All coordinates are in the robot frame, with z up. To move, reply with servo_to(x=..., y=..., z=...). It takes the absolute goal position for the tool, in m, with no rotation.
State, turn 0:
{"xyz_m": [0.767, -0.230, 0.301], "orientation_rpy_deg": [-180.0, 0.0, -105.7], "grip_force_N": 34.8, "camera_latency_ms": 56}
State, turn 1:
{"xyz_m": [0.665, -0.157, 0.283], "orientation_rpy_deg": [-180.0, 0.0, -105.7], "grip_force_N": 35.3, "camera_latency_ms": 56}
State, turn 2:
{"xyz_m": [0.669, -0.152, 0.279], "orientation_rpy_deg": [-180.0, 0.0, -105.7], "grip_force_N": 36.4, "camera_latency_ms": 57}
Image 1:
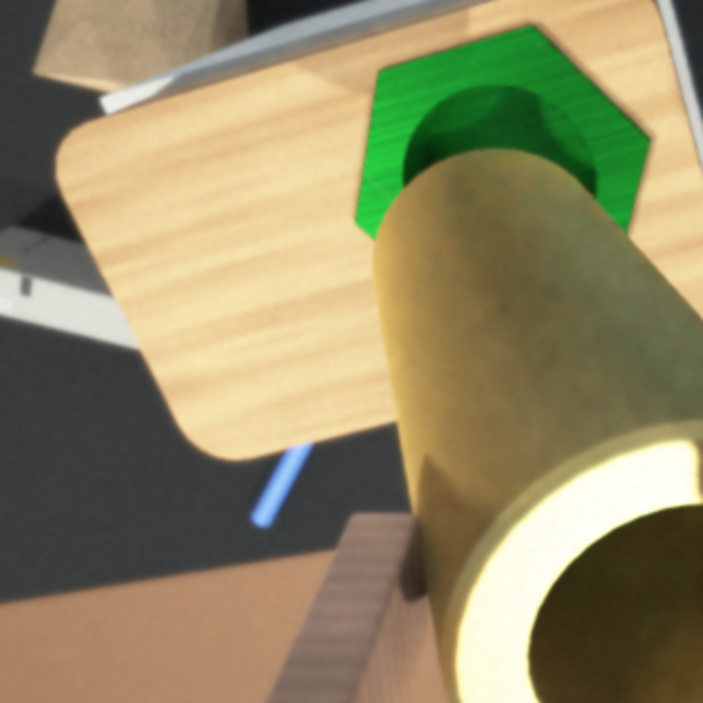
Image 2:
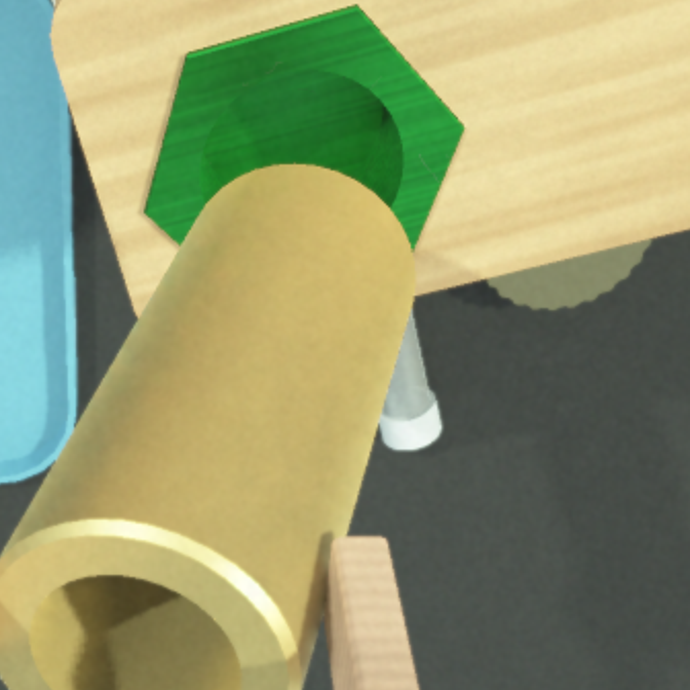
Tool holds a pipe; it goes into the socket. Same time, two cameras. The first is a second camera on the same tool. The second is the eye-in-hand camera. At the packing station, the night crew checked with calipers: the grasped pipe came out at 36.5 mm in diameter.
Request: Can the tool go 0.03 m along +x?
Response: servo_to(x=0.699, y=-0.152, z=0.279)
